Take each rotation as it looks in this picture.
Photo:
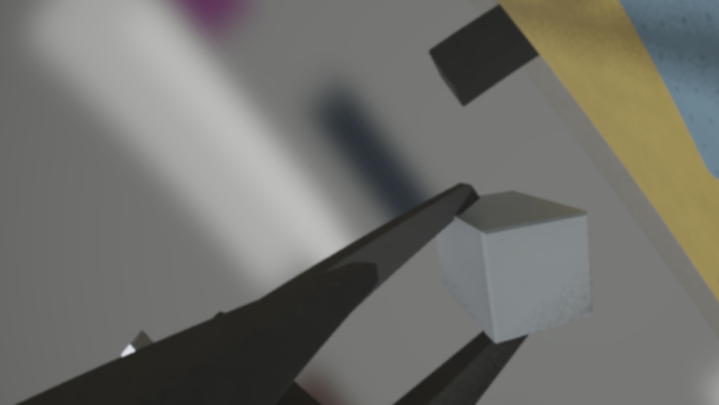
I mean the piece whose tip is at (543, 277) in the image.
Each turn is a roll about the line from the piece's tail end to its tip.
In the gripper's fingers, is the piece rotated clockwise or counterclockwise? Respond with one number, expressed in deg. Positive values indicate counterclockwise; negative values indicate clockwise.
-29.5
